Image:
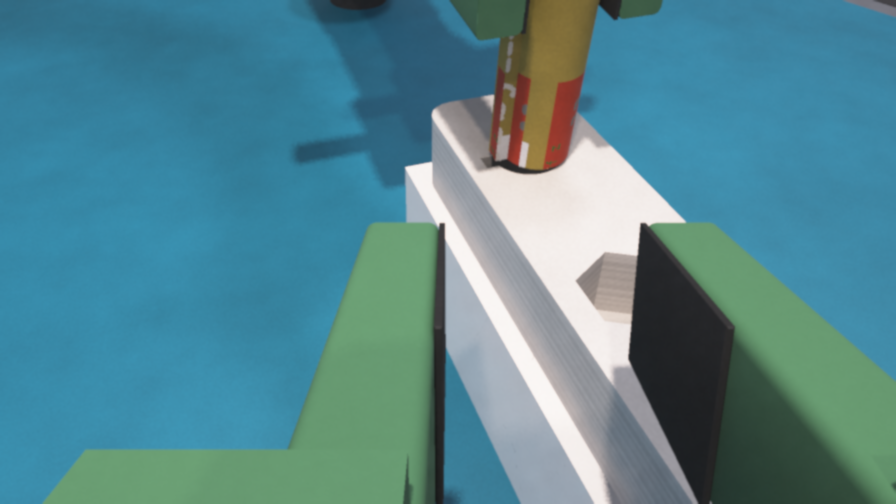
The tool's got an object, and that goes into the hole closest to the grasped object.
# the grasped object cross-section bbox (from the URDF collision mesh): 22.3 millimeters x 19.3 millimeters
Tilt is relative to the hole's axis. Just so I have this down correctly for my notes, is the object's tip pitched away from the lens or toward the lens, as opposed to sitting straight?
Away

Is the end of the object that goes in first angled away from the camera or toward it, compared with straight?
away

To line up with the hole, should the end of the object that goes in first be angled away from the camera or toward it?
toward

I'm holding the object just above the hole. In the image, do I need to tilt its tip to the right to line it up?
Yes

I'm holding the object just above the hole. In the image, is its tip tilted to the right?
No

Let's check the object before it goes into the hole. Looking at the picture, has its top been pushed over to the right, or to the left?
Right

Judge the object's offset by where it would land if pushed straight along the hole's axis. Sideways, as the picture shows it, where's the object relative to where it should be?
Too far right

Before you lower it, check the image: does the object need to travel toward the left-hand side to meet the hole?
Yes
